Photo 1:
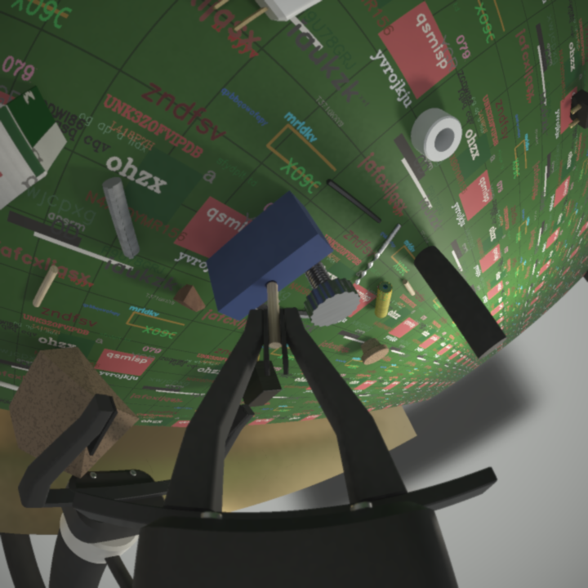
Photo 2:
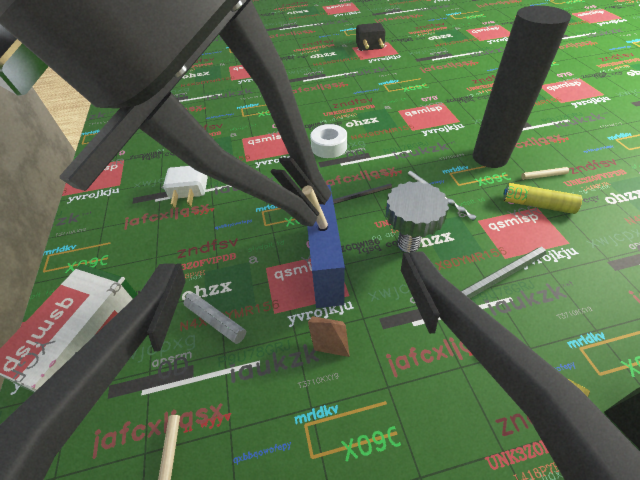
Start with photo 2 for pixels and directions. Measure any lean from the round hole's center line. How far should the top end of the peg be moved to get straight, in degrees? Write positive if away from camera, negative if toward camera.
+12°
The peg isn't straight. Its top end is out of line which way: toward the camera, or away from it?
toward
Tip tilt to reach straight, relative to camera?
12° toward the camera.
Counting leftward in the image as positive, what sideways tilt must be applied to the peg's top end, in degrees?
-11°
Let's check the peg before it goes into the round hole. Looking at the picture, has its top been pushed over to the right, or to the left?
Left
